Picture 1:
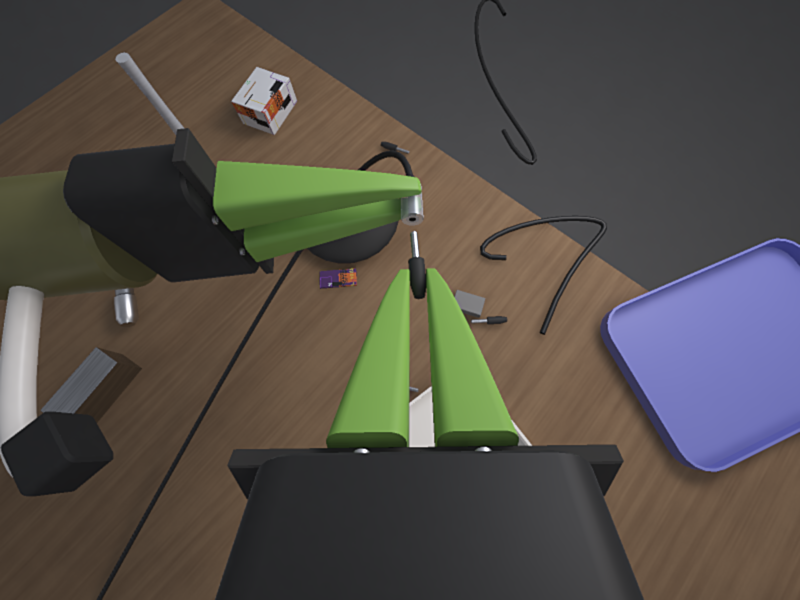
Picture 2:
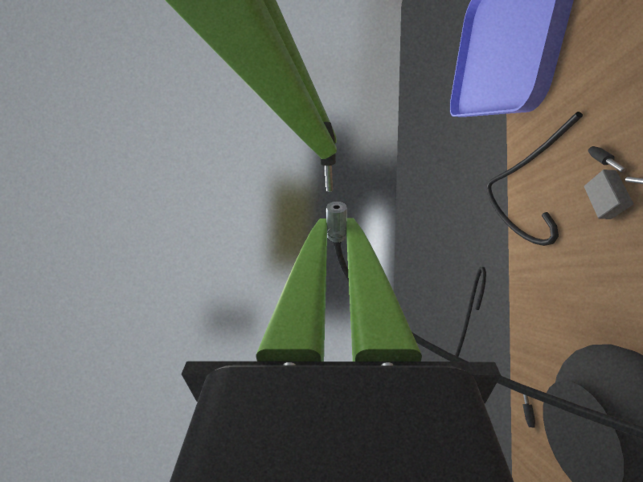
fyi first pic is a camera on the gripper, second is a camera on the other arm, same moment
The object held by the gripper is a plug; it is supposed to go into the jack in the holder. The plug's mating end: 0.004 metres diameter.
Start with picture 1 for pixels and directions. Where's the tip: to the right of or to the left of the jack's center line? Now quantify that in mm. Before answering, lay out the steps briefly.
Tip at (413, 232), jack at (412, 219)
Gap along the axis ≈ 11.6 mm
Pushed straight in, it lands at (412, 215)
Its miss has a component of 0.2 px right
Scale that way ≈ 1.75 px/mm
Offset = 0.2 / 1.75 = 0.1 mm
=> Right, 0.1 mm
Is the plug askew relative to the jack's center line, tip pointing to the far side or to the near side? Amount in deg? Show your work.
If it were straight, the plug would be seen about 58° from end-on
It's seen about 56° from end-on
Its back end leans 58 - 56 = 2° to the near side, so its tip points to the far side
=> Far side, 2°
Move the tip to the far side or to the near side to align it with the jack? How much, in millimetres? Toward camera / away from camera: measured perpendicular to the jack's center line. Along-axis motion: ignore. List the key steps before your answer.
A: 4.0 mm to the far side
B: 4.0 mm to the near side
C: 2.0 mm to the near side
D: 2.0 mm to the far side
Picture 1: tip at (413, 232), jack at (412, 219)
Picture 2: tip at (329, 190), jack at (336, 207)
Let g be the gap along the axis, d the offset away from picture 1's camera, and s the offset to the right in picture 1
s ≈ 0.1 mm
In picture 1 it looks 7.4 mm out along the axis: 0.83 g + 0.56 d = 7.4
In picture 2 it looks -4.0 mm across the axis (right is positive): 1.0 d - 0.01 s = -4.0
Solving: g = 11.6 mm, d = -4.0 mm
=> A
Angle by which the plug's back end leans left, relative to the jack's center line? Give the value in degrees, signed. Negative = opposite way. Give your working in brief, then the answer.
Tip at (413, 232)
30 mm back along its center line: (418, 280)
If it were straight, that would be at (416, 281)
The difference has a component of 1.9 px right
At about 1.9 px/mm, that's 1.9 / 1.9 = 1.0 mm
Its back end leans asin(1.0 / 30) = 2° that way, so its tip points left
=> -2
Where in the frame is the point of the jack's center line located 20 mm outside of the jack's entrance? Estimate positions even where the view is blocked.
(414, 249)
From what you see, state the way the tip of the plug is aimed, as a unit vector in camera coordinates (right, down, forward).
[-0.07, -0.91, 0.42]
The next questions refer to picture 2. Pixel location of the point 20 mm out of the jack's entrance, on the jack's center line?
(336, 178)
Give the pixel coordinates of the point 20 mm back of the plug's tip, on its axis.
(327, 159)
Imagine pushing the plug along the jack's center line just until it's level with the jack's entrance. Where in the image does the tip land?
(330, 207)
